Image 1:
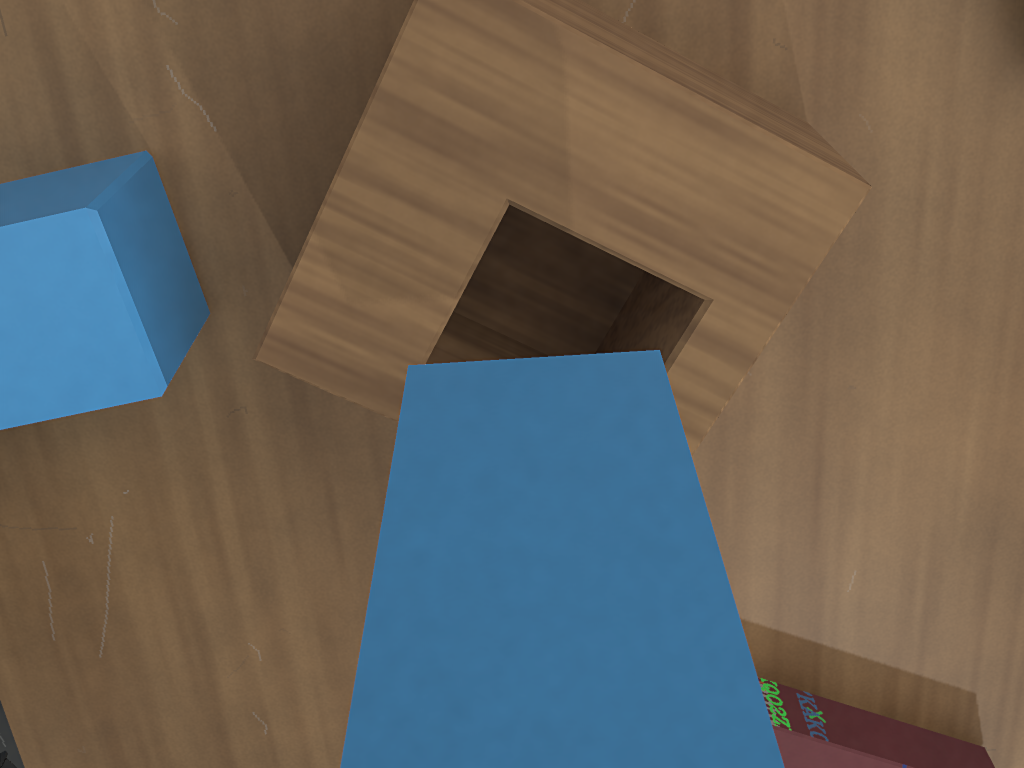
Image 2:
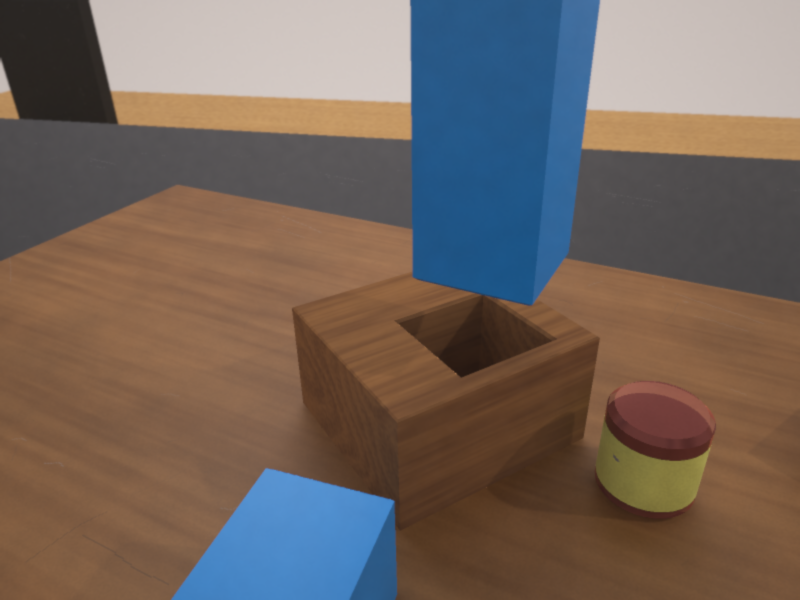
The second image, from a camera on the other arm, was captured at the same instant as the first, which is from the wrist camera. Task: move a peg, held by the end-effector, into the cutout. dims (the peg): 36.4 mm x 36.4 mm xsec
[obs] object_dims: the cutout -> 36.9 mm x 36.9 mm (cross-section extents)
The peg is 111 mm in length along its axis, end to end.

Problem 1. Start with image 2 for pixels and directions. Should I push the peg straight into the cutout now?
No. Turn the peg 30.7° clockwise, as seen from its rear end. Shift the peg 5 mm to the left and 6 mm away from the viewer. Then guide it straight in.
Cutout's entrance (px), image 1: (556, 346)
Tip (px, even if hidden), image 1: (539, 462)
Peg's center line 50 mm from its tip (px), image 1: (553, 686)
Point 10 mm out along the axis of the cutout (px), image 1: (559, 372)
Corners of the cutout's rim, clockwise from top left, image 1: (509, 206), (705, 302), (598, 471), (413, 389)
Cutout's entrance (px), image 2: (473, 329)
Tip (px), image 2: (492, 268)
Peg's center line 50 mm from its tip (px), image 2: (503, 100)
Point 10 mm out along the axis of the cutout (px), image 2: (474, 303)
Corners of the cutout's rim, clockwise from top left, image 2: (397, 320), (483, 292), (553, 338), (461, 375)
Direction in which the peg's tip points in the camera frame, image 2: [0.02, 0.87, 0.50]
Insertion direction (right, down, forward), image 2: [0.02, 0.87, 0.50]
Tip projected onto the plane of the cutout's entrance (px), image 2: (488, 340)
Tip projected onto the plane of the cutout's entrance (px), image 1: (535, 384)
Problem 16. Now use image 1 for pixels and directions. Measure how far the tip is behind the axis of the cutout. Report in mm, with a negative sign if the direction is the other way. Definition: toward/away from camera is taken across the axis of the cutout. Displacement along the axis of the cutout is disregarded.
7
